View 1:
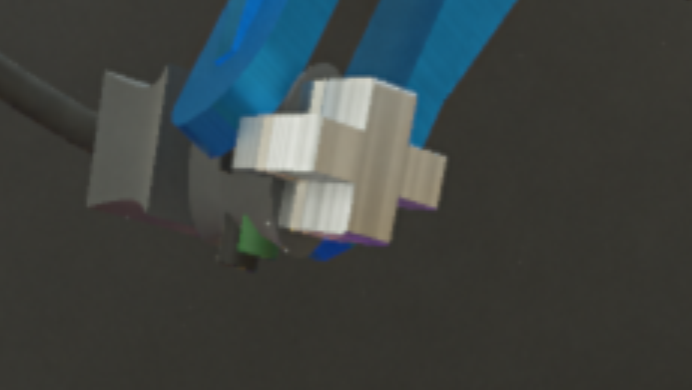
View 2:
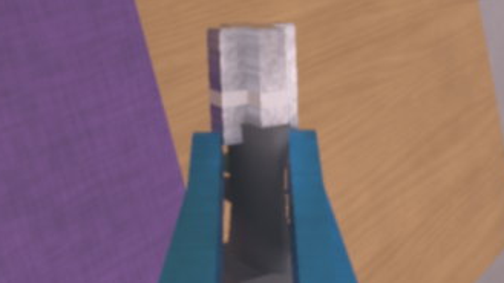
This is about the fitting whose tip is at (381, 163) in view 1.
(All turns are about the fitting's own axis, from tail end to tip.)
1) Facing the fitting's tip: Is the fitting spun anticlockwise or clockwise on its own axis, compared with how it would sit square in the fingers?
Anticlockwise
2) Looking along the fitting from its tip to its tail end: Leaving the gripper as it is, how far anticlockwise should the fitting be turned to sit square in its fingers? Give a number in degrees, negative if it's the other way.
-28
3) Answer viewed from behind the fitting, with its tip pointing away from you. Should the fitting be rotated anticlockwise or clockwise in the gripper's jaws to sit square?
Anticlockwise
